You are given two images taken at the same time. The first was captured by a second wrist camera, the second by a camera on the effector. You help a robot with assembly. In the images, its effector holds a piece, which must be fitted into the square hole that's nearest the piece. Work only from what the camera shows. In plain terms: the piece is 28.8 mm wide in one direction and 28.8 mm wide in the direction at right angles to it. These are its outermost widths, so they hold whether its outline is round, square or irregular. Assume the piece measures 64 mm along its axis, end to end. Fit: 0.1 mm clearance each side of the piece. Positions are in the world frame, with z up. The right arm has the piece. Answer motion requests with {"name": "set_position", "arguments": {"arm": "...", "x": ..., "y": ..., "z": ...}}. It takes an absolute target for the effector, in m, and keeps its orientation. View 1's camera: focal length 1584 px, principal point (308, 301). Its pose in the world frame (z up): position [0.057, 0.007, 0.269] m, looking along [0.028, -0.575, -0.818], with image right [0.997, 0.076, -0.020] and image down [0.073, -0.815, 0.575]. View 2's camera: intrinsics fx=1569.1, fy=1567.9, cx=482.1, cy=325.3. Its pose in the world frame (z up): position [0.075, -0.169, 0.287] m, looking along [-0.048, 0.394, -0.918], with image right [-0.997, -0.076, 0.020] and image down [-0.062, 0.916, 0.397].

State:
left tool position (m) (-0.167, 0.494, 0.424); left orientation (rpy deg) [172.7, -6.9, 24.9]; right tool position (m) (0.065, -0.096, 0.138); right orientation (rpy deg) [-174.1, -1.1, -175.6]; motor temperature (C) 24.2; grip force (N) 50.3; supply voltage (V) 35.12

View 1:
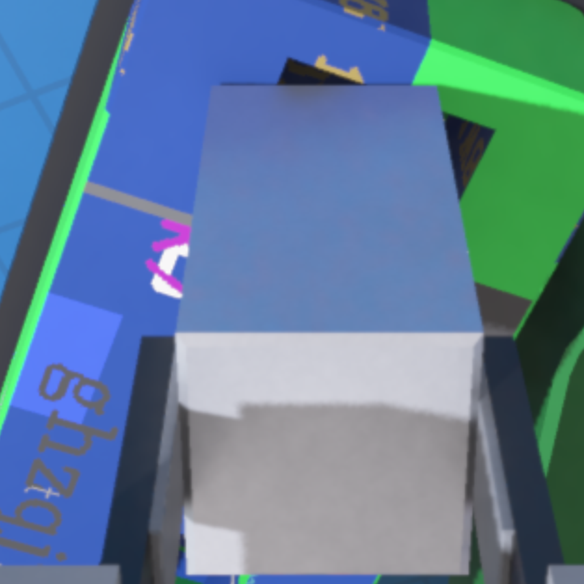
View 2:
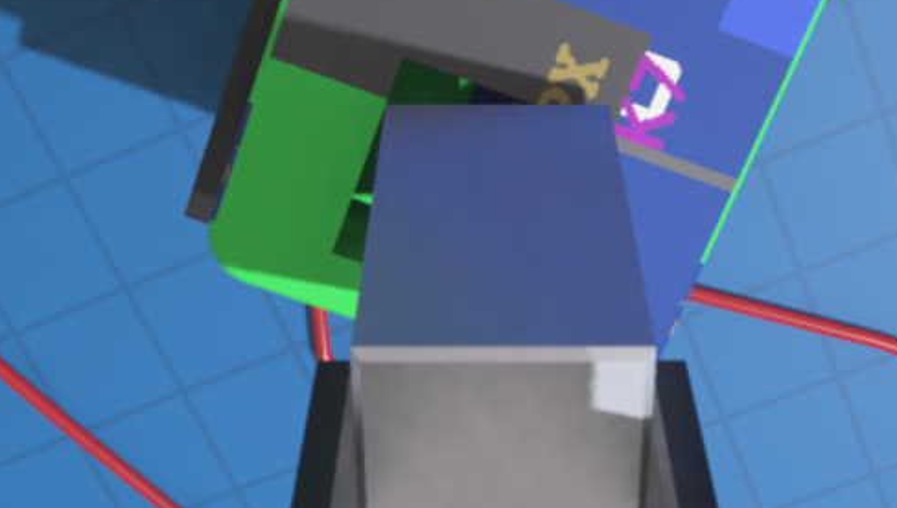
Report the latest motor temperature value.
24.2 C
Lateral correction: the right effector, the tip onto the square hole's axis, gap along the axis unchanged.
{"name": "set_position", "arguments": {"arm": "right", "x": 0.069, "y": -0.097, "z": 0.138}}
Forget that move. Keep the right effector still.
{"name": "set_position", "arguments": {"arm": "right", "x": 0.065, "y": -0.096, "z": 0.138}}
